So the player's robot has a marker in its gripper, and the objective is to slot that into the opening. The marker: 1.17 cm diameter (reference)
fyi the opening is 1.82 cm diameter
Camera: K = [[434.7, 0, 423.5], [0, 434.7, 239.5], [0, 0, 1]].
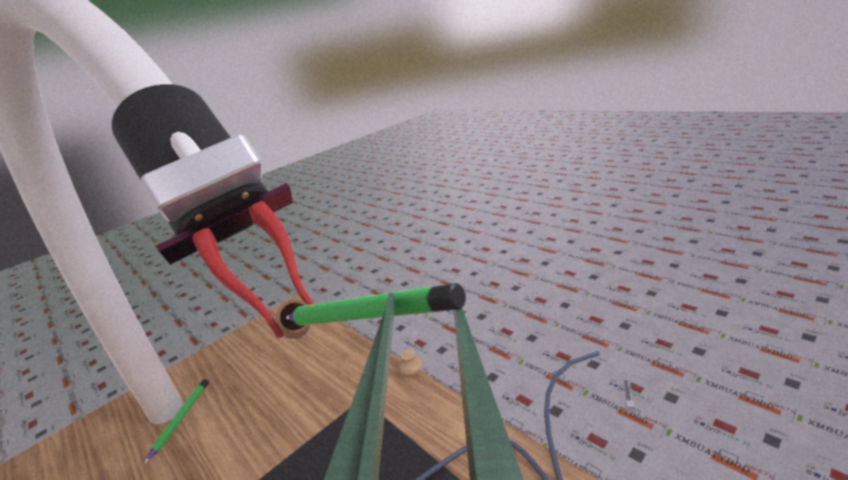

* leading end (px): (287,317)

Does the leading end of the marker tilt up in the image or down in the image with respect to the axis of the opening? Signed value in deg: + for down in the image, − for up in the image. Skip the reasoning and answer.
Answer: -1
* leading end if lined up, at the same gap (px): (294,316)
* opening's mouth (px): (294,316)
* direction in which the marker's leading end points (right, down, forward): [-0.73, 0.18, 0.66]

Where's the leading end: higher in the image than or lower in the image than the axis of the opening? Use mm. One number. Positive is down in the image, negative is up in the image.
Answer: 1.0

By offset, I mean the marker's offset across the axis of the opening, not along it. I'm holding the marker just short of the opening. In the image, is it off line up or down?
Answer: down
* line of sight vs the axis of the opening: 7°
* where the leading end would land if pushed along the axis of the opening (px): (287,317)

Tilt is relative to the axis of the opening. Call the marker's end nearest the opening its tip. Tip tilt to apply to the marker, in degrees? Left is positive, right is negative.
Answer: -32°

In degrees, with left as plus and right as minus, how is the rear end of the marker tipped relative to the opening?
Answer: -32°
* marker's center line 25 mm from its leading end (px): (308,314)
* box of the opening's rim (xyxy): [279, 302, 308, 330]
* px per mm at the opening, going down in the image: 1.5
